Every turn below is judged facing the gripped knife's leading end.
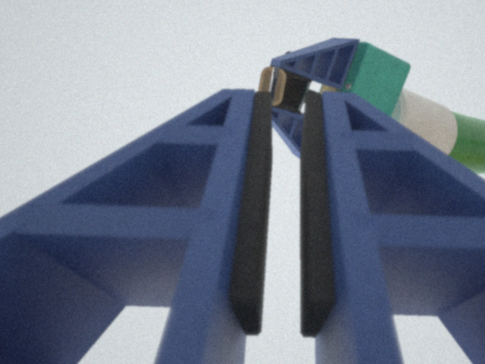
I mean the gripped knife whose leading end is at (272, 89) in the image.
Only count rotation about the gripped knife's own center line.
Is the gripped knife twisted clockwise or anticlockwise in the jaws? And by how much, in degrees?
Anticlockwise, 7°
